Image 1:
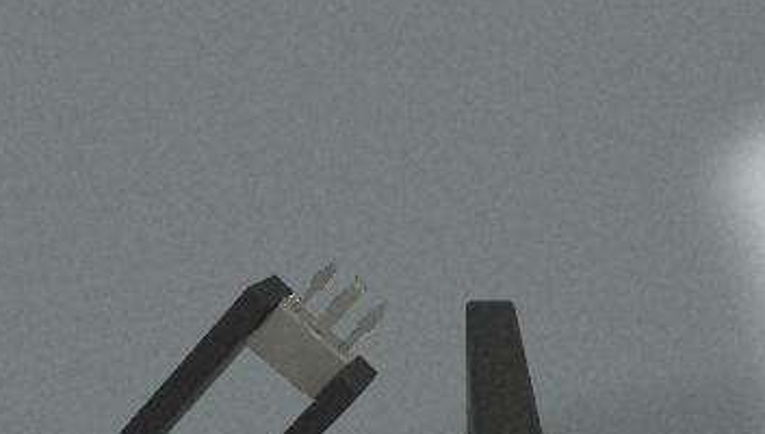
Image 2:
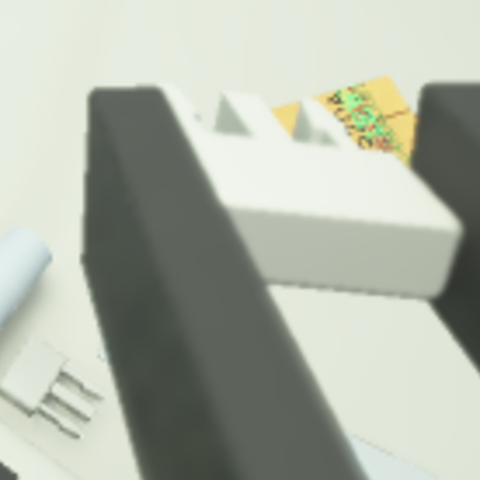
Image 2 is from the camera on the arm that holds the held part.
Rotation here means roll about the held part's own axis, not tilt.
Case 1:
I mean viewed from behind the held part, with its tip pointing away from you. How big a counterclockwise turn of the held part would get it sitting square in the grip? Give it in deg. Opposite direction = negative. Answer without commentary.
8
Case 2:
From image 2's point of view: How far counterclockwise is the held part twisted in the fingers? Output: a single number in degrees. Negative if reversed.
-8
